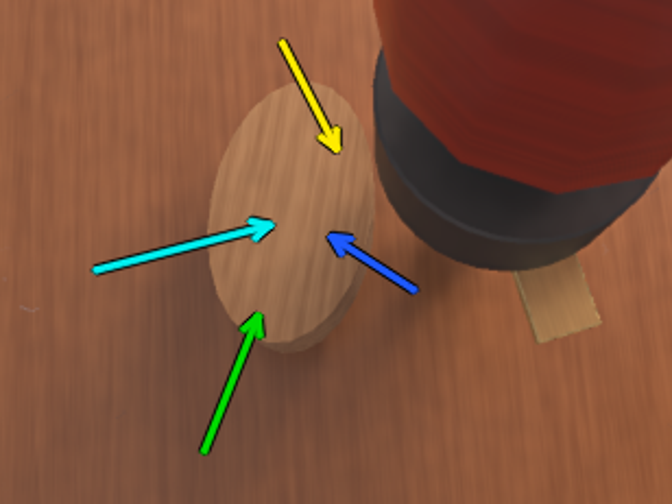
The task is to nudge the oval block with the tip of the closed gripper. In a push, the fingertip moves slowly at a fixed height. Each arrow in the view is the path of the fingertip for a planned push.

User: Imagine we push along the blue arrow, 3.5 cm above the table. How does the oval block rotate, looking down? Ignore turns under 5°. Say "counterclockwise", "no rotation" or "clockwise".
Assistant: no rotation
